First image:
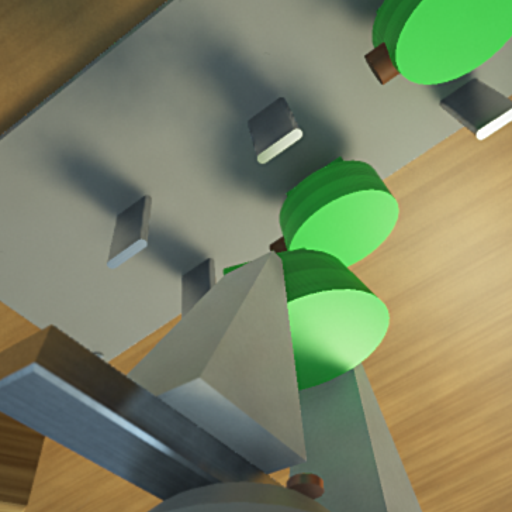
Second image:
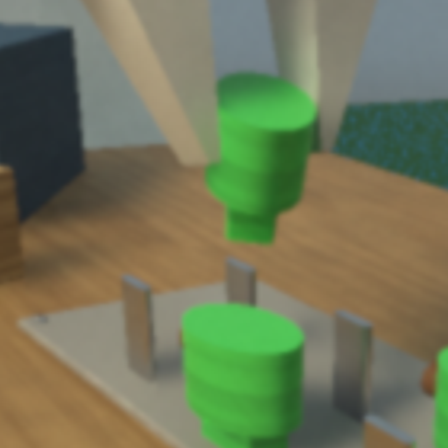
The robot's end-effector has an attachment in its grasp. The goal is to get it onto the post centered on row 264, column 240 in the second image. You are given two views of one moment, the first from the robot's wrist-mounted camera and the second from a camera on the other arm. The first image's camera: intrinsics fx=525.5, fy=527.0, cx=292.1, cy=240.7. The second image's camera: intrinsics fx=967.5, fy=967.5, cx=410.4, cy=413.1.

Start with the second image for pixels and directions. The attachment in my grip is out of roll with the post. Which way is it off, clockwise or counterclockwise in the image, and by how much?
Clockwise, by 30°.
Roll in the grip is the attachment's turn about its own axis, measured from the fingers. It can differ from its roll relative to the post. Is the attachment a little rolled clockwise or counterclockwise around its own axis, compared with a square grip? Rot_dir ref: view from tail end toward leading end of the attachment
clockwise
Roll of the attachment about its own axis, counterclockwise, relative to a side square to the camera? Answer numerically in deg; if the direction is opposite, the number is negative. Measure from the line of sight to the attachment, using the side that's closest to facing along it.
4
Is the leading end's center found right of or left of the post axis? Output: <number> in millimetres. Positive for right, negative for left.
2.4
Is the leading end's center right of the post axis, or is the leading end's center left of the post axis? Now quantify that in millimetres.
right, 2.4 mm
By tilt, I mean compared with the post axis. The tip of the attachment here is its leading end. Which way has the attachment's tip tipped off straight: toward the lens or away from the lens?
Away from the lens, by 12°.
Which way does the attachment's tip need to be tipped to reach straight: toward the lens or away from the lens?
Toward the lens, by 12°.
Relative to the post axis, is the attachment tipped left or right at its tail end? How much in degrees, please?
right, 8°
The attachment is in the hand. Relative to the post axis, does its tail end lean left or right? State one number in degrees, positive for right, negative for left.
8
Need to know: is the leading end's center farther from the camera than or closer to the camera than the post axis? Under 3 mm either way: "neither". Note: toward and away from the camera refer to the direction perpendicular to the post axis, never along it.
closer
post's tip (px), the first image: (126, 254)
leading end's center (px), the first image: (267, 276)
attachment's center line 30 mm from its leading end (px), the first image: (311, 338)
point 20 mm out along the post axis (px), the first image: (119, 297)
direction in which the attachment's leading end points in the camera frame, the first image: [-0.35, -0.39, 0.85]
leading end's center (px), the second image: (248, 222)
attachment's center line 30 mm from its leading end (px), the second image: (264, 104)
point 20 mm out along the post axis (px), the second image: (239, 196)
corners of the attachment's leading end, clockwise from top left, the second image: (225, 199), (270, 205), (273, 246), (225, 240)
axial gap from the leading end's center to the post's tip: 22.5 mm
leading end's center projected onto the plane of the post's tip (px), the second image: (250, 307)
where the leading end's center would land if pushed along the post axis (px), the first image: (257, 230)
